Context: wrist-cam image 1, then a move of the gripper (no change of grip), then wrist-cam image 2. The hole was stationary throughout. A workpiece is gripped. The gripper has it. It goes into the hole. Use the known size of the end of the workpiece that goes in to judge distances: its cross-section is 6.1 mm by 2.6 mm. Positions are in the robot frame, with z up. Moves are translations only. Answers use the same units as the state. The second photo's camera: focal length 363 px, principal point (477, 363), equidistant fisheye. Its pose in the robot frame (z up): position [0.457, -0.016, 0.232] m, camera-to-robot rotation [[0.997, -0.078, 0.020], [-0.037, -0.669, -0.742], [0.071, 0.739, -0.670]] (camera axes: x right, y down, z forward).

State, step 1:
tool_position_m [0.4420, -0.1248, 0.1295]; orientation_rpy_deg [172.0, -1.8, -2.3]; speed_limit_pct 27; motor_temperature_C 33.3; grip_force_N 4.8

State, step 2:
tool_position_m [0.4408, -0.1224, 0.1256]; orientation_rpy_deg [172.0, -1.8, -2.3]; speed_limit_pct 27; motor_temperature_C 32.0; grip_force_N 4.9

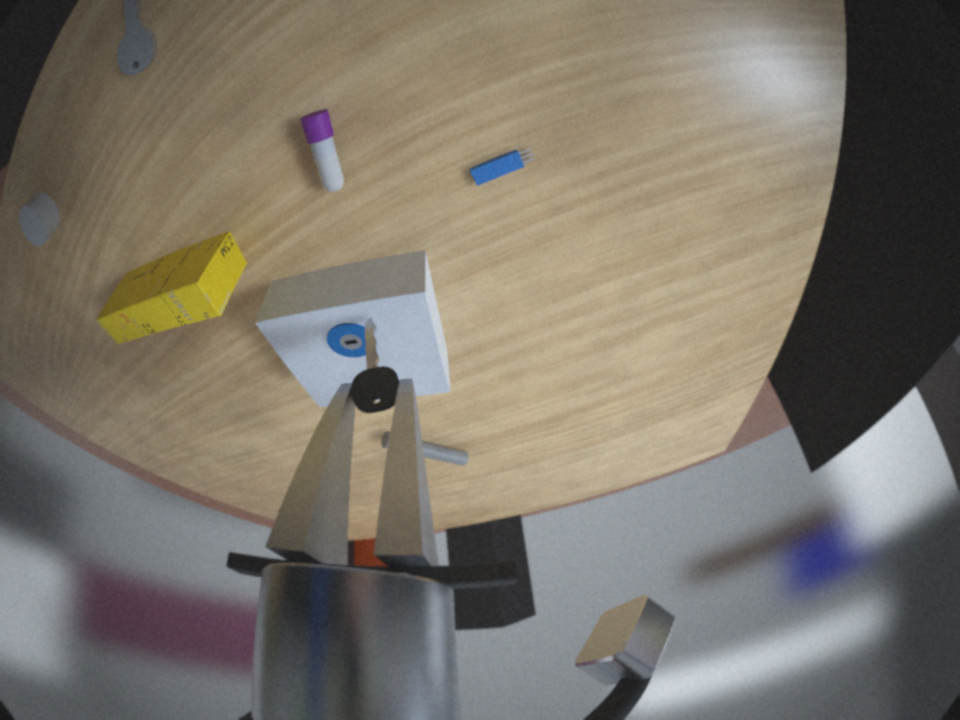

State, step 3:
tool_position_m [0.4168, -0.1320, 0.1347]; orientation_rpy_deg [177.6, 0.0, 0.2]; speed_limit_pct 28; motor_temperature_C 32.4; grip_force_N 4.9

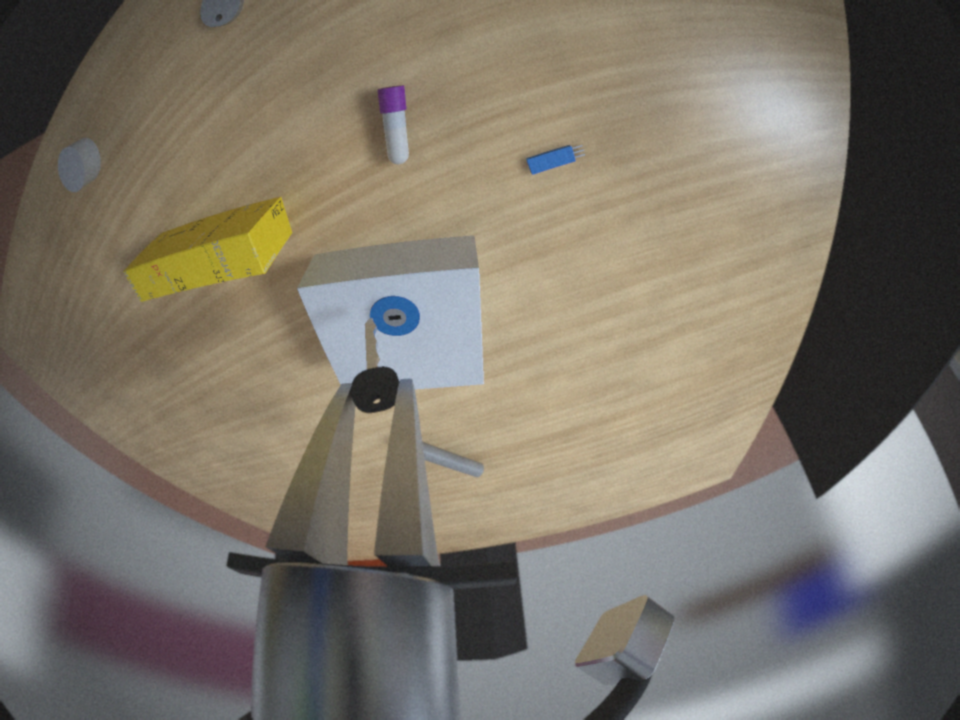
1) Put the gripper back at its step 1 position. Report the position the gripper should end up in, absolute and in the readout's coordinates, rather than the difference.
[0.4420, -0.1248, 0.1295]

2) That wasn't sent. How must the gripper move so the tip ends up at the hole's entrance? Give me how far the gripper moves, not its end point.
[0.0090, -0.0090, -0.0110]
